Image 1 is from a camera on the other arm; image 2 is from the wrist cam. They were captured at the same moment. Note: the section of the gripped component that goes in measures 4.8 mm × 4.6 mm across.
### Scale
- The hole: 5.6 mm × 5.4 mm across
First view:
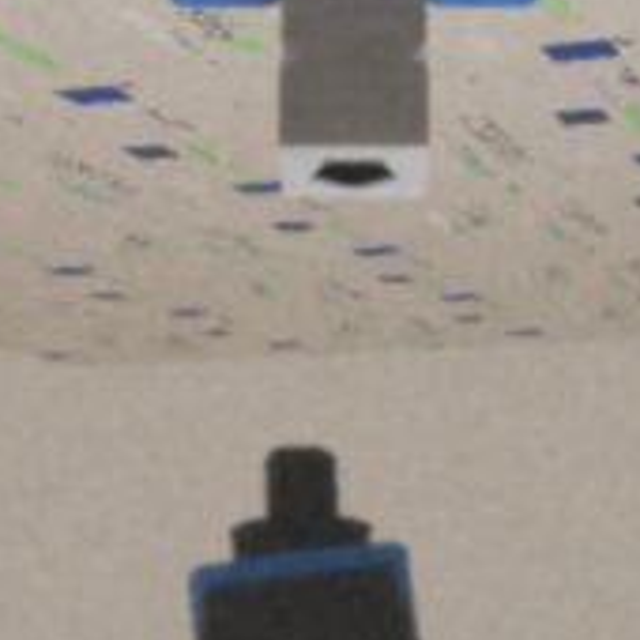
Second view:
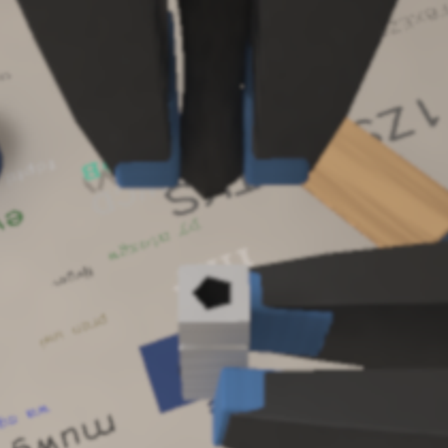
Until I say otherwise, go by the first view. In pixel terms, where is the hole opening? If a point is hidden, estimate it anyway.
(353, 173)
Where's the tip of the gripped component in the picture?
(299, 453)
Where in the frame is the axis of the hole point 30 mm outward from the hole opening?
(353, 616)
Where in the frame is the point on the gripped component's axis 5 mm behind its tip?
(300, 528)
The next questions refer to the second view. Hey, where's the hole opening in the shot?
(213, 292)
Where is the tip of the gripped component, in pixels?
(209, 186)
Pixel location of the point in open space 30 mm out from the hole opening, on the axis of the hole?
(210, 152)
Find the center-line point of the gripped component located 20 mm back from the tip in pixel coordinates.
(212, 78)
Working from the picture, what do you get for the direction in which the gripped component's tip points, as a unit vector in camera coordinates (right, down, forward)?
[-0.01, 0.49, 0.87]
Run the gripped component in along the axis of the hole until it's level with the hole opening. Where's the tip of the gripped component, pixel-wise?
(211, 272)
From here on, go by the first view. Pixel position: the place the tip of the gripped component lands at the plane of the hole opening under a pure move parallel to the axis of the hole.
(301, 175)
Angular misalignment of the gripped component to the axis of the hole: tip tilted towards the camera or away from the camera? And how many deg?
2° away
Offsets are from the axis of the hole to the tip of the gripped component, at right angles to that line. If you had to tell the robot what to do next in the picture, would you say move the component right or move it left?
I'd say move it right.
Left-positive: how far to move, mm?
-3.6 mm
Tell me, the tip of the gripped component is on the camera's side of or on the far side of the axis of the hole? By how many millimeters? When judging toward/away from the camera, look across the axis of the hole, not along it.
0.4 mm to the far side
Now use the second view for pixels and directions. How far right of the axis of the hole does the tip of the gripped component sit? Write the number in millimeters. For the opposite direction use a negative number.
-0.3
